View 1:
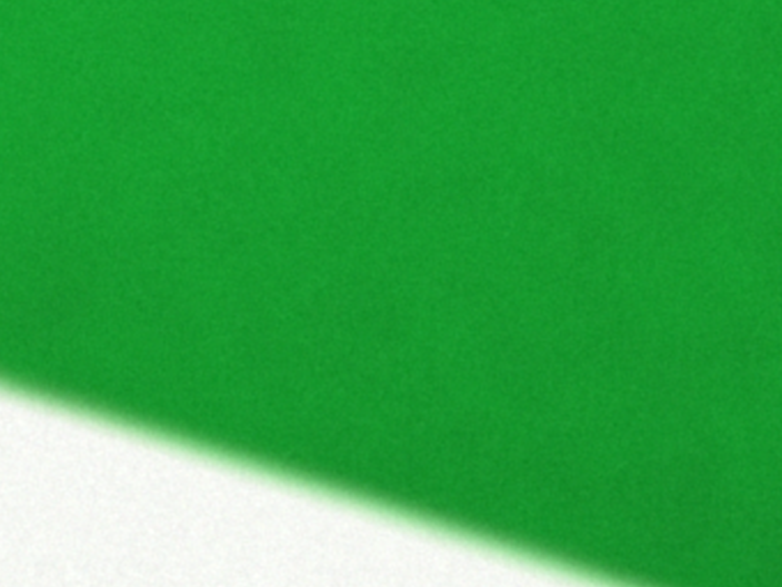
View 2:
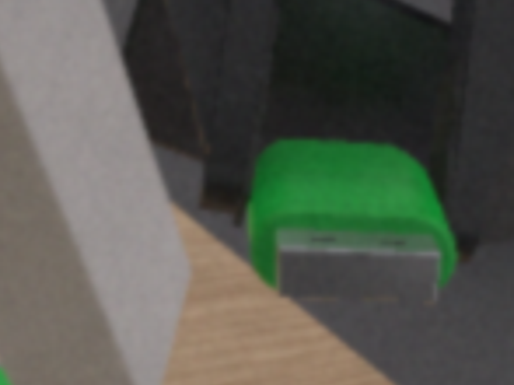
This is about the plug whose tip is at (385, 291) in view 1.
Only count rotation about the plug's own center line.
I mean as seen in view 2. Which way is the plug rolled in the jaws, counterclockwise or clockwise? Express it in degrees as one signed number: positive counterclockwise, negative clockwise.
10
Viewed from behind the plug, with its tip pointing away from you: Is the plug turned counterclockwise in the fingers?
no
